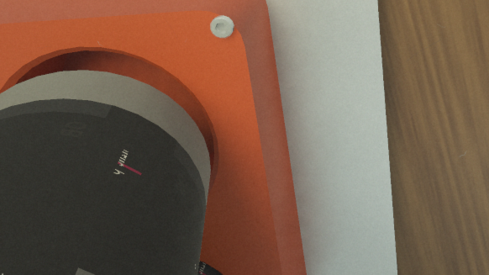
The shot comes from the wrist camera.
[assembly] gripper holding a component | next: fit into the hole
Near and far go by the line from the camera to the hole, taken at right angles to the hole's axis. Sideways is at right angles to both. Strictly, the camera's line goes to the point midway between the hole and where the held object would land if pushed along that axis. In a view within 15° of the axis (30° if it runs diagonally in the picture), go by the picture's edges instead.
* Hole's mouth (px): [106, 149]
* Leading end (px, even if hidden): [93, 170]
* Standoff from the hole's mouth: 17 mm
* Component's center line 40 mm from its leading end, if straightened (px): [11, 270]
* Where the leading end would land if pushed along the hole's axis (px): [118, 139]
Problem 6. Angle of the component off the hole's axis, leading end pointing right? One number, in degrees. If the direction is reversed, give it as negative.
-8
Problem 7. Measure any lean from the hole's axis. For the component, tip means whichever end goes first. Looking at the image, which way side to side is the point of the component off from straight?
Left
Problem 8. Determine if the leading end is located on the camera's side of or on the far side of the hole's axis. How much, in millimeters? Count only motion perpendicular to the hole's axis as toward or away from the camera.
Camera's side, 5 mm
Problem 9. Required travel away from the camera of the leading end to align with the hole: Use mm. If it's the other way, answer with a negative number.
5
